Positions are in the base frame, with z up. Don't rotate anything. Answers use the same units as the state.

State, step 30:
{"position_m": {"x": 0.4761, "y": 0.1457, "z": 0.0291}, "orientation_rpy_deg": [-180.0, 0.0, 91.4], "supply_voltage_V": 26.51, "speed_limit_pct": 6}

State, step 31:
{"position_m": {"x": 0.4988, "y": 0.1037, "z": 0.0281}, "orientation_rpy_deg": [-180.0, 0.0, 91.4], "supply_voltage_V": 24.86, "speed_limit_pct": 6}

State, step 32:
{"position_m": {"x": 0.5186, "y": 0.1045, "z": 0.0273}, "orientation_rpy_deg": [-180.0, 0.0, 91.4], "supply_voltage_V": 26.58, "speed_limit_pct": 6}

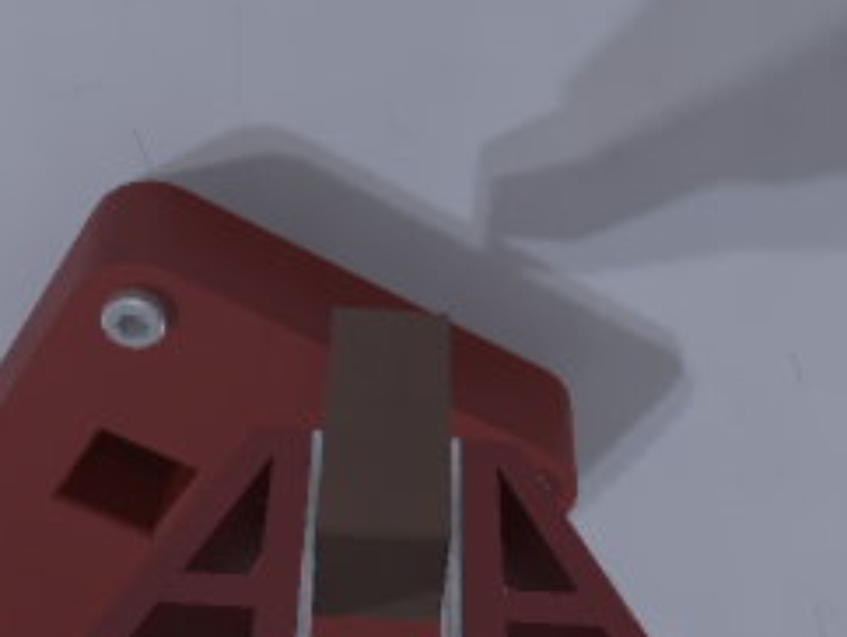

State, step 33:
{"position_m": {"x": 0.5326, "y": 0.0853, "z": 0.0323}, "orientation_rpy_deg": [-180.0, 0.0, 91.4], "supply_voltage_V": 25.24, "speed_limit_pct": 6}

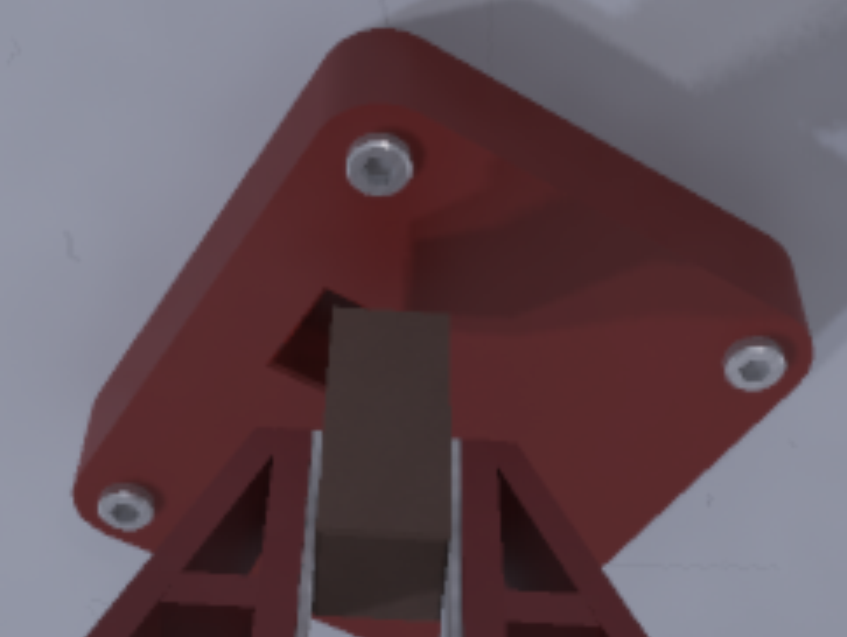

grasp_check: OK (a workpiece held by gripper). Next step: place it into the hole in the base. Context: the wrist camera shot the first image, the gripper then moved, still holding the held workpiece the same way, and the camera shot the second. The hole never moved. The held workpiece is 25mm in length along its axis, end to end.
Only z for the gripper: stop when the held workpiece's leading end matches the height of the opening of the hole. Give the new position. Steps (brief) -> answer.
Now at {"x": 0.5326, "y": 0.0853, "z": 0.0323}
Move by {"x": 0.0000, "y": 0.0000, "z": -0.0067}
x: 0.5326 + 0.0000 = 0.5326
y: 0.0853 + 0.0000 = 0.0853
z: 0.0323 - 0.0067 = 0.0256
=> {"x": 0.5326, "y": 0.0853, "z": 0.0256}
